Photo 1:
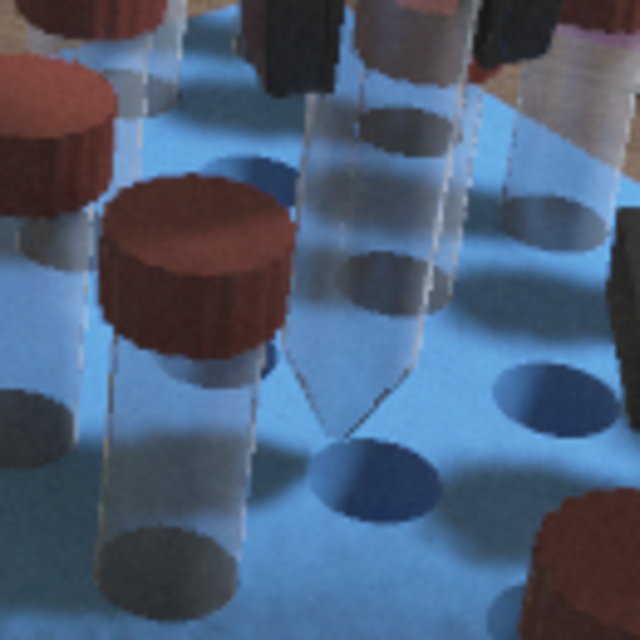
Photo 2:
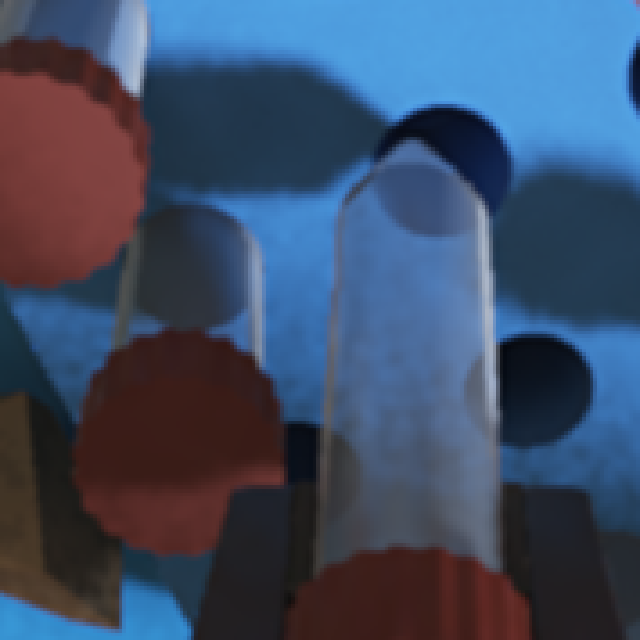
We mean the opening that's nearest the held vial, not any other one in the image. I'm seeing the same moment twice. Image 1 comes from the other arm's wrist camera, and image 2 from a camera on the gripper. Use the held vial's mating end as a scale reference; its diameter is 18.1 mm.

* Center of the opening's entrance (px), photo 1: (374, 480)
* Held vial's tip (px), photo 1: (337, 427)
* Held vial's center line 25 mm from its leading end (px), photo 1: (356, 296)
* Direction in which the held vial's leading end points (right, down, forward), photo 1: [-0.07, 0.75, 0.65]
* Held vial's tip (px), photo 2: (412, 155)
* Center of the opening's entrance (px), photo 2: (441, 172)
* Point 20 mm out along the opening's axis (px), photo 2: (456, 233)
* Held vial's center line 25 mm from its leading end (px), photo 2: (411, 270)
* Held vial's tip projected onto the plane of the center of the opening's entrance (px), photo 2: (408, 139)
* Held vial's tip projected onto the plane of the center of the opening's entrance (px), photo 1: (332, 462)
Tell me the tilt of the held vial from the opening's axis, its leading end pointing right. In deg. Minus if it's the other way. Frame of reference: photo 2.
7
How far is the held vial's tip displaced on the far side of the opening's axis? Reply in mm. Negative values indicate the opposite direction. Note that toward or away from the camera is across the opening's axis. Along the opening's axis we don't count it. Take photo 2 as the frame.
-5.5
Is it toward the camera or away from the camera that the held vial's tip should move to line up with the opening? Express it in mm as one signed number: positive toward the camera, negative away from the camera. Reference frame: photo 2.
-5.5
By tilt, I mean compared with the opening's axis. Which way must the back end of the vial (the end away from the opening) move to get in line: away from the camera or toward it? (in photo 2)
Toward it
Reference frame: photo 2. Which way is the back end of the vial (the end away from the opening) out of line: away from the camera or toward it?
Away from the camera
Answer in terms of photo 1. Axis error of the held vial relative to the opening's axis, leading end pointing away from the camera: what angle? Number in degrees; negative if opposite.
12
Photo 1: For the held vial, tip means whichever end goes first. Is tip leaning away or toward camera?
away
